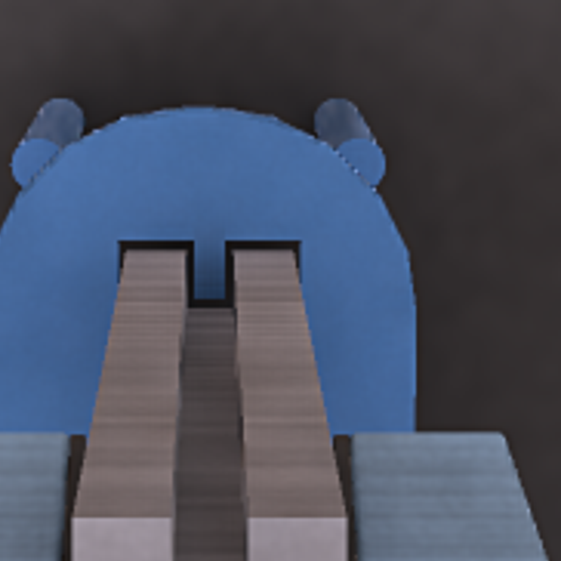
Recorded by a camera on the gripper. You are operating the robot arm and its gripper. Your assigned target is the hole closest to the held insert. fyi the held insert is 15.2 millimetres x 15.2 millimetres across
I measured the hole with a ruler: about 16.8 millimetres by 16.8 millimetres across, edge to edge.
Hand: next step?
It's lined up and straight, so slide it straight in.
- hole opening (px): [209, 330]
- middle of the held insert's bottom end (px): [209, 331]
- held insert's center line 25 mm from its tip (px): [209, 407]
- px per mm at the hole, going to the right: 10.8
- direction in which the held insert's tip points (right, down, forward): [0.00, -0.18, 0.98]
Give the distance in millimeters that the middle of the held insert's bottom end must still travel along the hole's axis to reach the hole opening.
Hard to tell when looking along the axis: about 0 to 5 mm. A look from the side would settle it.
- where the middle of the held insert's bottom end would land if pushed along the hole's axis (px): [209, 328]
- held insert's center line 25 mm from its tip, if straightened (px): [210, 406]
